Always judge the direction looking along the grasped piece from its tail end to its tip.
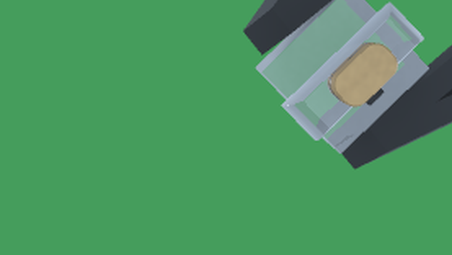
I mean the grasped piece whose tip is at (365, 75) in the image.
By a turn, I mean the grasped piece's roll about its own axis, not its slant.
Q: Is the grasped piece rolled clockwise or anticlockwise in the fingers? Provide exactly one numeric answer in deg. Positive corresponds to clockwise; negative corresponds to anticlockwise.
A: +5

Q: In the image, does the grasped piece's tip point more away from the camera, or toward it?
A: toward
